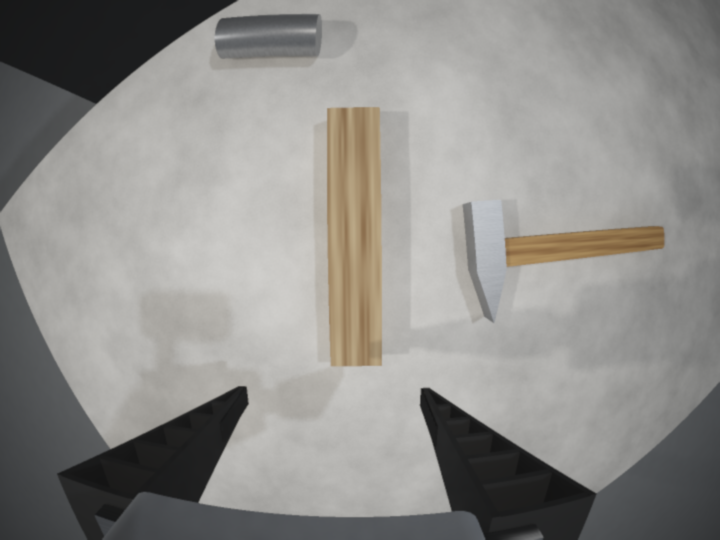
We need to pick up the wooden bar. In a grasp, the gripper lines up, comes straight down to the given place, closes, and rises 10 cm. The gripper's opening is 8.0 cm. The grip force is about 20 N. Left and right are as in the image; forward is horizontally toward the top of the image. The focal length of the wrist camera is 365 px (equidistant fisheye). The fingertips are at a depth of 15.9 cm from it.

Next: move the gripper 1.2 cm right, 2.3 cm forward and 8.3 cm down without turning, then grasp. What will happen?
It's held firmly, and lifts cleanly.

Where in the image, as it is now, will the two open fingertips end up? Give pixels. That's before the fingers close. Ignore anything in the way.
[298, 311] and [418, 310]

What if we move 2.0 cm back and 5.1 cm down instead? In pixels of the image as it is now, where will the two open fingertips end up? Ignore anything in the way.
[274, 389] and [405, 390]

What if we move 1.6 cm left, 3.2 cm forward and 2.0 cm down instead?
[223, 318] and [382, 320]

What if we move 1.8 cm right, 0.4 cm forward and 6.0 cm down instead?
[303, 349] and [433, 347]

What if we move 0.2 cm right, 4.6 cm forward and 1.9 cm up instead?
[230, 308] and [438, 308]

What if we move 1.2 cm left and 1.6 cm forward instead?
[219, 362] and [394, 365]

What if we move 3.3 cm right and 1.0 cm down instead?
[318, 389] and [480, 384]

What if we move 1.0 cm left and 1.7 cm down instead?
[239, 380] and [395, 383]
